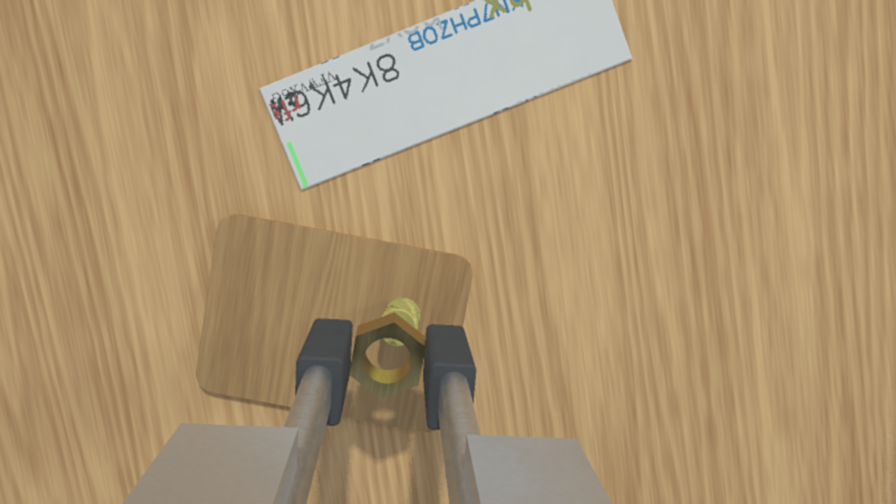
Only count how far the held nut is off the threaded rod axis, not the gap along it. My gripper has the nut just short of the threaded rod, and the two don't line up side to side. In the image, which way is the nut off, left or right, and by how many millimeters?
Left, 1.2 mm
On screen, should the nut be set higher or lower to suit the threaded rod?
higher
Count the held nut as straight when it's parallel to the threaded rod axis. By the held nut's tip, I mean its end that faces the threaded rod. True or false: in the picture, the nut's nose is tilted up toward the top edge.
True
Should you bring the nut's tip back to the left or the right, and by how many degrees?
The right, 5°
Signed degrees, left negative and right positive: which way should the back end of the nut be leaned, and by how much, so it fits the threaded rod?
-5°
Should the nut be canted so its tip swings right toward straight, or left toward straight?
Right
